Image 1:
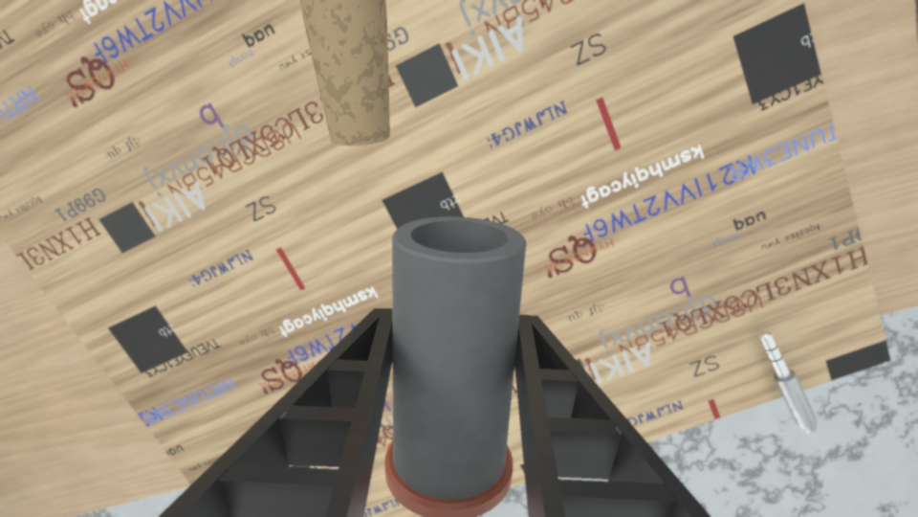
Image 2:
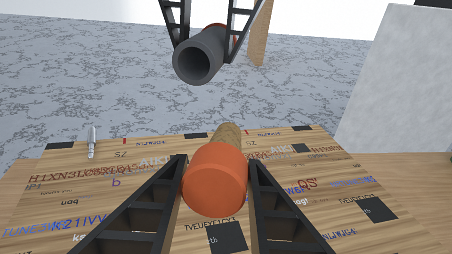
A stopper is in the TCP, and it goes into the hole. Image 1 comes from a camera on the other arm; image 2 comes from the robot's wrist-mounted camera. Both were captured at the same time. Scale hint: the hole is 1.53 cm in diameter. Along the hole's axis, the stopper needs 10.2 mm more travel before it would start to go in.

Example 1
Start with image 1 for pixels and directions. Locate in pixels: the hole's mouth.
(459, 235)
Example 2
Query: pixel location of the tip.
(360, 137)
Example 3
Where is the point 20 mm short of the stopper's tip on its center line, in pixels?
(346, 27)
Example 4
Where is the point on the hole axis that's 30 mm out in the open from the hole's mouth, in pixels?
(469, 25)
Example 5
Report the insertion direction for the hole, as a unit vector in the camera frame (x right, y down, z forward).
[-0.04, 0.93, 0.37]
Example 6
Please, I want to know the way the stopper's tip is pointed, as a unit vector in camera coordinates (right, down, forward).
[0.04, 0.89, 0.46]
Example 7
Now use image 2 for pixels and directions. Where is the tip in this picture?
(228, 133)
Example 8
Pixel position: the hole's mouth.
(193, 64)
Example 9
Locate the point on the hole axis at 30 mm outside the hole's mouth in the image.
(166, 86)
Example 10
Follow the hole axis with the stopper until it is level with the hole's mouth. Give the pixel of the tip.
(232, 123)
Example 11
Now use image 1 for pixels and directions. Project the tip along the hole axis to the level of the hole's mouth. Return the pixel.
(362, 188)
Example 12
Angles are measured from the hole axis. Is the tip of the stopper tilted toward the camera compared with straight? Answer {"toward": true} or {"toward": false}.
{"toward": false}
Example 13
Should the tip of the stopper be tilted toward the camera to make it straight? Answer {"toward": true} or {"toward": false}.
{"toward": true}
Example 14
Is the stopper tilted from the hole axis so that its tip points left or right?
right
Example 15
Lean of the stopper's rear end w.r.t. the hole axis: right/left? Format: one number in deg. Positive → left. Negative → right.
5.2
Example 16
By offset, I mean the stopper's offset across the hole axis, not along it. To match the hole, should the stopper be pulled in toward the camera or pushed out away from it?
Pulled in
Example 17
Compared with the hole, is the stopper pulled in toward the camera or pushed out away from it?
Pushed out
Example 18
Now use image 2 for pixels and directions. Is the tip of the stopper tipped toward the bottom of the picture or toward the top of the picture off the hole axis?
down
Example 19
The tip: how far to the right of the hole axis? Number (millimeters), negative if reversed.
18.3
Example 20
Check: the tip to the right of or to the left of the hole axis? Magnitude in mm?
right, 18.3 mm
